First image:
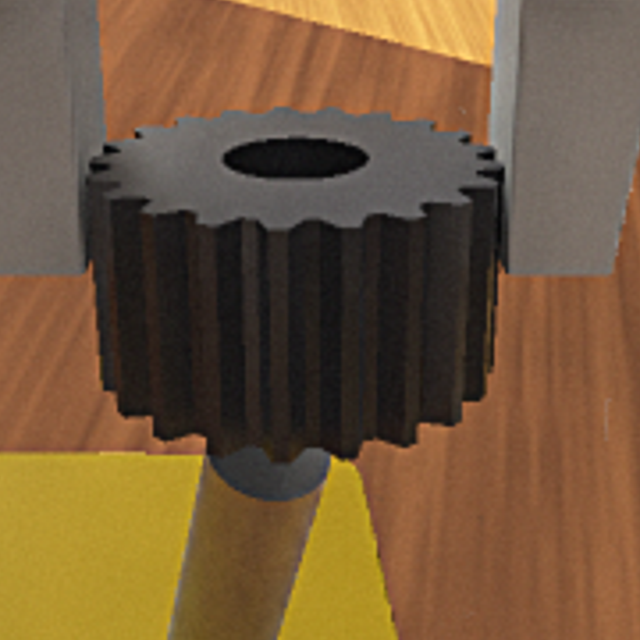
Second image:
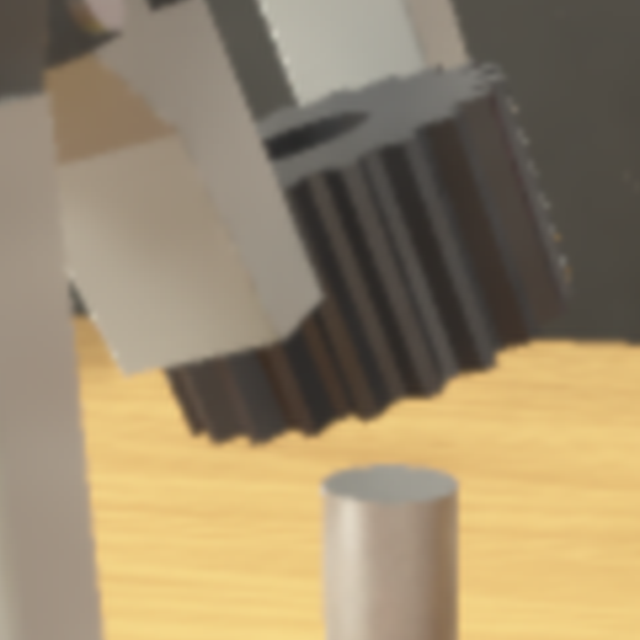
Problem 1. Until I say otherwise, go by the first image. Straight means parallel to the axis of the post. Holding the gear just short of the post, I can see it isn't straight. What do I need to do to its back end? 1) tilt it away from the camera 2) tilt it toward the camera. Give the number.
2
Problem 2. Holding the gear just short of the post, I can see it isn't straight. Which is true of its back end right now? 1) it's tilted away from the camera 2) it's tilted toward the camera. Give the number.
1
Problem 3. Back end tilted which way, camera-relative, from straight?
Away from the camera.
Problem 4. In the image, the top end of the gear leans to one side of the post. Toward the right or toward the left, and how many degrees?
Toward the left, 13°
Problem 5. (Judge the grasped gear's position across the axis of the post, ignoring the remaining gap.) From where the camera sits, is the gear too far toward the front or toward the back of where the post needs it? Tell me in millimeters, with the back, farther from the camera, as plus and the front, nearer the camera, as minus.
+1 mm
